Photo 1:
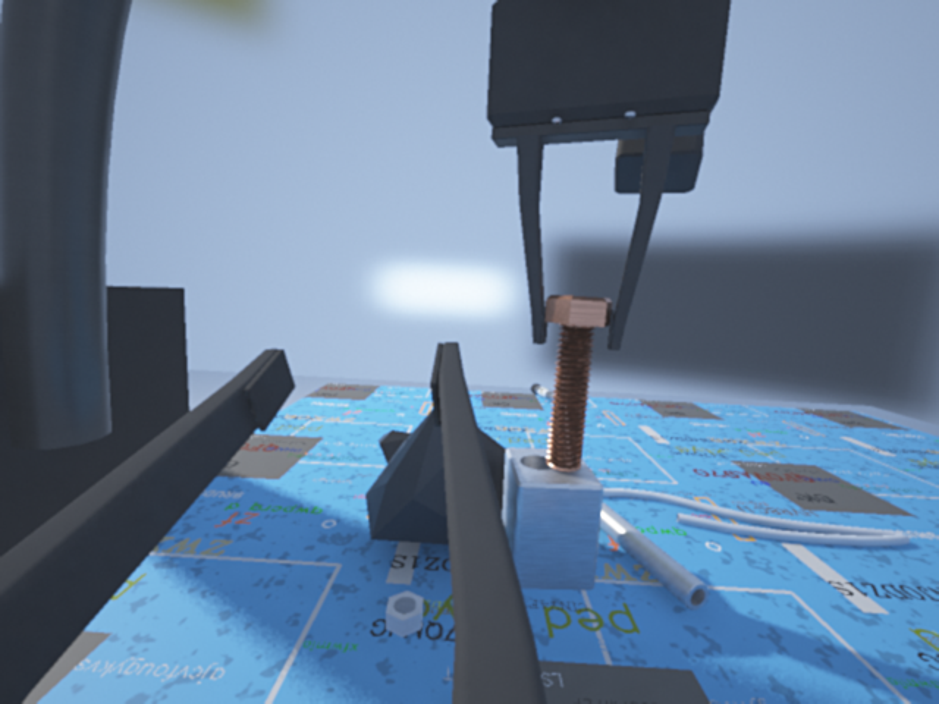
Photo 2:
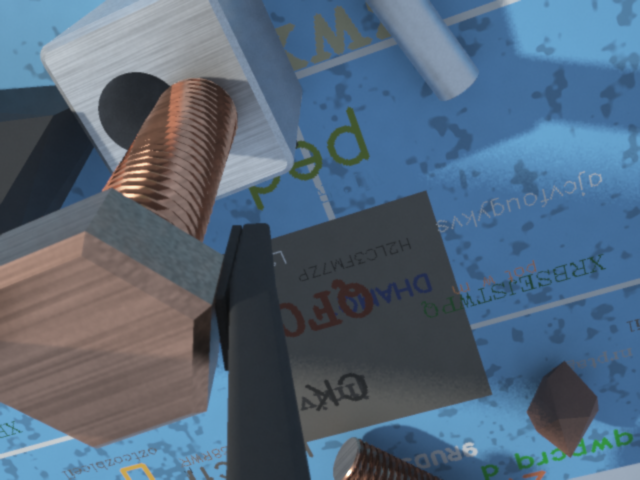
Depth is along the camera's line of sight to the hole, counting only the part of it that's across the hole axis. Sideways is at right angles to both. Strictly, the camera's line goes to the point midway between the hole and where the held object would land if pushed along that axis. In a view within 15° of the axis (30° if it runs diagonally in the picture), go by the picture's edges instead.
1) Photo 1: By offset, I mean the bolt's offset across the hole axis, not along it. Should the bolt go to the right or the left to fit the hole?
It should go to the left.
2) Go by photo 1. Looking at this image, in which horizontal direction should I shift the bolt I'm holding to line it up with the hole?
To the left.
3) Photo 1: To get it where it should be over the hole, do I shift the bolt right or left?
left
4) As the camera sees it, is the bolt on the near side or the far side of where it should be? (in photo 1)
the near side
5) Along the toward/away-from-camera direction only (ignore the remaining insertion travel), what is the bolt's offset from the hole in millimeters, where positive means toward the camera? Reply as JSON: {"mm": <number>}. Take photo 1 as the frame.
{"mm": 1.9}
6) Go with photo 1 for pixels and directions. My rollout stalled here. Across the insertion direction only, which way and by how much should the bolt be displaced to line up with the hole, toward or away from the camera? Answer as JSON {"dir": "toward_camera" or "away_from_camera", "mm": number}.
{"dir": "away_from_camera", "mm": 1.9}
